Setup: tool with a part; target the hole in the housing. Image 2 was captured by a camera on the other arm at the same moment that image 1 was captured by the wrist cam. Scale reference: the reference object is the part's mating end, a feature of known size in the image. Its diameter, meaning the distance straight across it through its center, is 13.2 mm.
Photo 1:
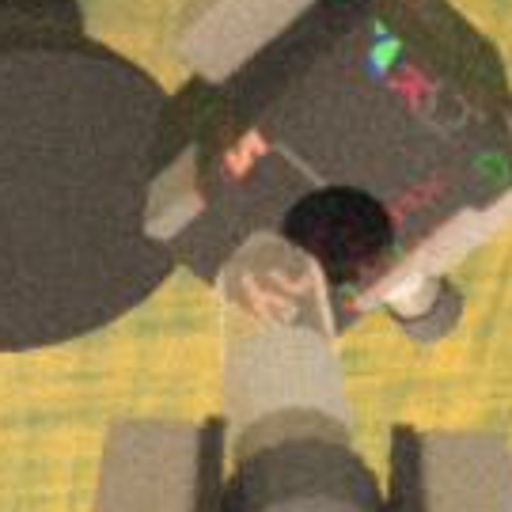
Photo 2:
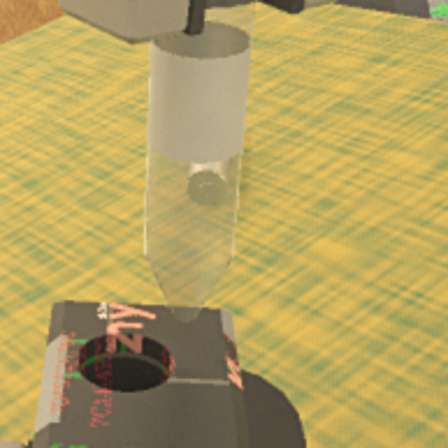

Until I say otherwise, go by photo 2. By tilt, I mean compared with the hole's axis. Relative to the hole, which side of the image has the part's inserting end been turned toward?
Right

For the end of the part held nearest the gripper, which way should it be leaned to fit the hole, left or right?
right

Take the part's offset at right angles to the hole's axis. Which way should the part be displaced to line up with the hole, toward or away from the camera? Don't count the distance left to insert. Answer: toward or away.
toward

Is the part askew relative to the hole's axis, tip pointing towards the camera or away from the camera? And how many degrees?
4° away

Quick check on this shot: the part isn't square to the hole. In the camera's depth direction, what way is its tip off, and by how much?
Away from the camera, 4°

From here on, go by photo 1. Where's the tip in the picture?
(262, 241)

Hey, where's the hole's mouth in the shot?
(337, 236)

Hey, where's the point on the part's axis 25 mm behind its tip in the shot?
(278, 350)

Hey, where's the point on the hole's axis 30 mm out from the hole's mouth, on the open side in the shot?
(348, 372)

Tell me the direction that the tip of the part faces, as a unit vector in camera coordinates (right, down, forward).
[-0.08, -0.35, 0.93]

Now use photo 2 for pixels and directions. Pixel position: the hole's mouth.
(124, 361)

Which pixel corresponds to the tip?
(184, 315)

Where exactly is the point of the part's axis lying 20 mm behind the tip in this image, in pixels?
(191, 203)

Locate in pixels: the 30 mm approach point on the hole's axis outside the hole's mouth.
(136, 183)

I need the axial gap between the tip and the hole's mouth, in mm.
5.5

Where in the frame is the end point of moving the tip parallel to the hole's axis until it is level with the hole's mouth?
(181, 345)

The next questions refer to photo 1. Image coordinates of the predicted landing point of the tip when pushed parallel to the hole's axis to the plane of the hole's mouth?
(262, 219)
